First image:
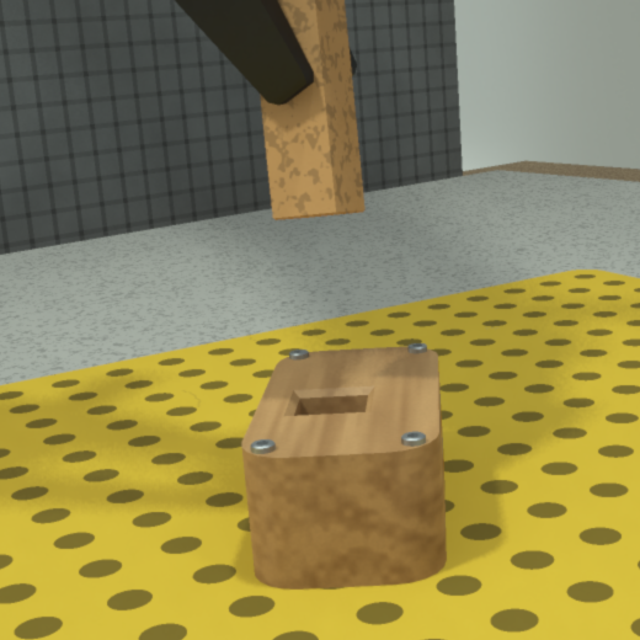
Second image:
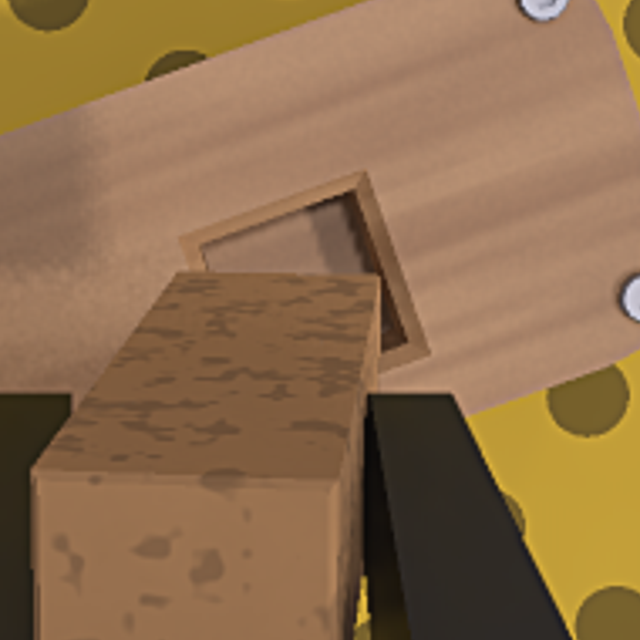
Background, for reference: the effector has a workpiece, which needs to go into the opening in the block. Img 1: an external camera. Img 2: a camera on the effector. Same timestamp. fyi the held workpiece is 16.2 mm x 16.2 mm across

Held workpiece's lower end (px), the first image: x=319, y=216
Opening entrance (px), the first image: x=330, y=400
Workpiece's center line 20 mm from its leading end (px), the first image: x=311, y=130
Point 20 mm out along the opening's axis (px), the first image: x=324, y=319
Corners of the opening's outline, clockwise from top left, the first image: x=299, y=391, x=367, y=388, x=364, y=409, x=291, y=413
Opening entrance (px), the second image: x=304, y=296
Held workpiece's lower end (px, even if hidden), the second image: x=278, y=371
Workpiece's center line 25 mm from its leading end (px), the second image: x=246, y=455
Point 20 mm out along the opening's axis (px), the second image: x=318, y=319
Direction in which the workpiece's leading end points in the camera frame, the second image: [0.15, -0.20, 0.97]
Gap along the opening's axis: 44 mm
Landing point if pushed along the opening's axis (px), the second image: x=256, y=309
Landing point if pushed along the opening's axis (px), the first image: x=334, y=394

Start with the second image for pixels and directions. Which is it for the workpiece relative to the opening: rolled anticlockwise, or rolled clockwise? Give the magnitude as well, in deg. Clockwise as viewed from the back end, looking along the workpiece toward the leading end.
20° clockwise

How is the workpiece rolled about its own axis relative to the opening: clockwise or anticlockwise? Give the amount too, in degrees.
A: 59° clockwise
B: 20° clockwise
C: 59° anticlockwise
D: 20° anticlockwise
B

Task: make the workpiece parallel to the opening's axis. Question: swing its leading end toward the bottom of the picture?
Yes

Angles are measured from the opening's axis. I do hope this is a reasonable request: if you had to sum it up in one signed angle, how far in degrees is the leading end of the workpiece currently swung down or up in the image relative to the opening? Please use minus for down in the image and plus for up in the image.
+5°

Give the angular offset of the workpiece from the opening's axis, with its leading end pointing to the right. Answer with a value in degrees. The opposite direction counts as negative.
8

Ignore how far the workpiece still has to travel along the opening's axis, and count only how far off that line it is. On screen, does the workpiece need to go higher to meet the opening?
Yes

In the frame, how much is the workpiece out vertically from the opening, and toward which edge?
1 mm, toward the bottom edge

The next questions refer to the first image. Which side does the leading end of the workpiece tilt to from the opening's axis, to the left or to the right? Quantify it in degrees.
1° right
